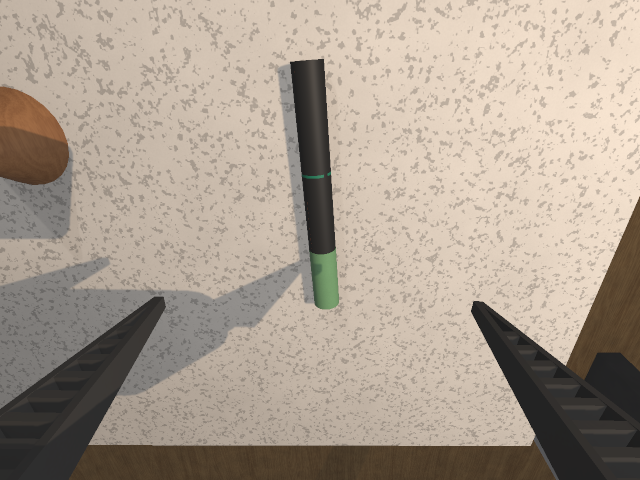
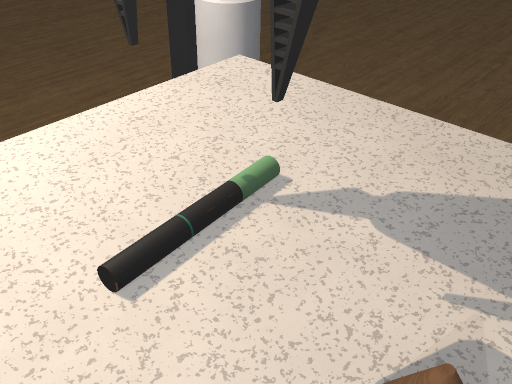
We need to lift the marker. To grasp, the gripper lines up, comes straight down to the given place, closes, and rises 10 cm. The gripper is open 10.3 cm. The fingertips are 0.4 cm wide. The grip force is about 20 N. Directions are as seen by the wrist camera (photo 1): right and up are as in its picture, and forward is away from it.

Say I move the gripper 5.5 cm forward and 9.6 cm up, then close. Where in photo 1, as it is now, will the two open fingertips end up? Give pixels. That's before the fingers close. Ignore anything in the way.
(214, 87) and (422, 90)

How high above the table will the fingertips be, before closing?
0.5 cm

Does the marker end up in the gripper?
Yes

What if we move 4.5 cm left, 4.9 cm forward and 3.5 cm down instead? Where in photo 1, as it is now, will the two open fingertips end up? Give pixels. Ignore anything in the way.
(116, 356) and (332, 359)

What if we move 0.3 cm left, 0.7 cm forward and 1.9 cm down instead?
(164, 351) and (453, 356)
